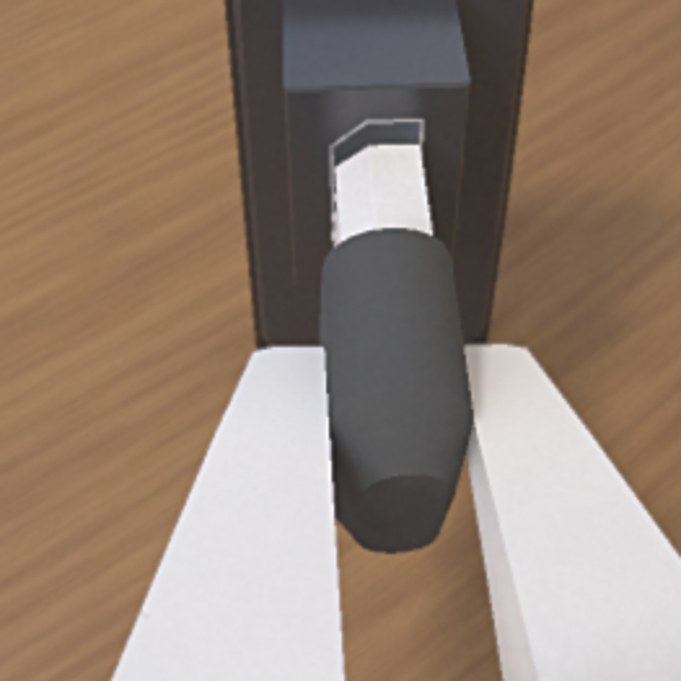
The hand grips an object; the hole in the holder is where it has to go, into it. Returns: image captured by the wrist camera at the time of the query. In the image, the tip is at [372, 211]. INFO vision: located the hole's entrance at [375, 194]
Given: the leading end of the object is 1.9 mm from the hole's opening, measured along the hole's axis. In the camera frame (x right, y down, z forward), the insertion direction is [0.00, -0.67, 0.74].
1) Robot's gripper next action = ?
Twist the object 2° counterclockwise, as seen from its tail end. Shift the object 0.5 mm right and 0.9 mm towards the camera. Then slide it straight in.
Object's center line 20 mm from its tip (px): [386, 349]
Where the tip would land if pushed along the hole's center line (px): [371, 199]
